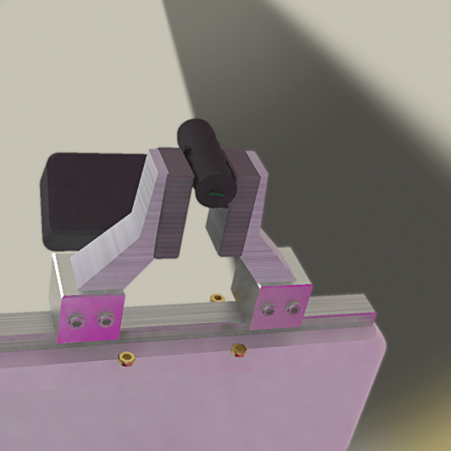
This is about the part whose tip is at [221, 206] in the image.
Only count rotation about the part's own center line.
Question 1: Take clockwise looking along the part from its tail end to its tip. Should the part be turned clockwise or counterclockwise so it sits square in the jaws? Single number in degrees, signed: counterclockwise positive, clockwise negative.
-9
